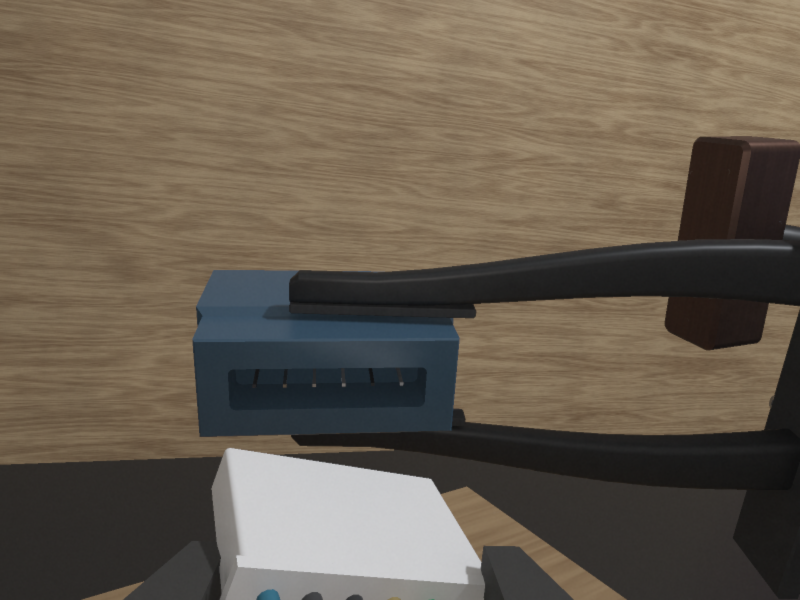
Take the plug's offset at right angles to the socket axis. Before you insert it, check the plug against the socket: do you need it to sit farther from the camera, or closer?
Closer

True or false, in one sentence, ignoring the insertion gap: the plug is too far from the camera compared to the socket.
True, it is too far from the camera.

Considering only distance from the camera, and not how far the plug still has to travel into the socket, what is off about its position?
It is too far from the camera

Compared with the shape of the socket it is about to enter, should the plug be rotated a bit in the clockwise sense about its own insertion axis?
No

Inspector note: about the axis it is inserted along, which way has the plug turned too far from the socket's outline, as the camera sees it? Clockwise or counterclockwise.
clockwise

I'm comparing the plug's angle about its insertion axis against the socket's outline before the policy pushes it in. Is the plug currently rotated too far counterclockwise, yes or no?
No.

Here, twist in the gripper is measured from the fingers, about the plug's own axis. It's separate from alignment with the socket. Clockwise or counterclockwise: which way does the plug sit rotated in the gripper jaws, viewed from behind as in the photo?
Clockwise

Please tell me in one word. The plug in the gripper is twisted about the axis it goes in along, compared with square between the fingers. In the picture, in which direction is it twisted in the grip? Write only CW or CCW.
CW

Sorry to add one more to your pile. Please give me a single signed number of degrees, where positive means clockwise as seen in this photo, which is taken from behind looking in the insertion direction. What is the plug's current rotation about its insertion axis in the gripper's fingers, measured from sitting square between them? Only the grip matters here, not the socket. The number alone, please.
19

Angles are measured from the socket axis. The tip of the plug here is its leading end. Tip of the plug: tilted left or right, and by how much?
Left by 12°

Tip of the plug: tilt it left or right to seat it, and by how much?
Right by 12°

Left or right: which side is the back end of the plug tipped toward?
Right
